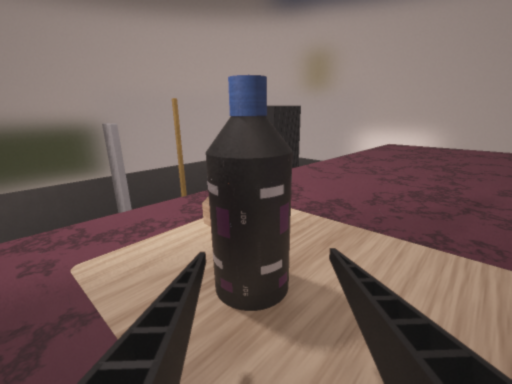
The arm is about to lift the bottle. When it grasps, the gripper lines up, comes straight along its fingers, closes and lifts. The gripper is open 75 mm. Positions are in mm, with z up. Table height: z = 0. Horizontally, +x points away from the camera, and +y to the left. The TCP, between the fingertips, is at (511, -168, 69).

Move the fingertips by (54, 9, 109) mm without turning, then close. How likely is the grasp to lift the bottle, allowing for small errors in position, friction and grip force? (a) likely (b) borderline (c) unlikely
c
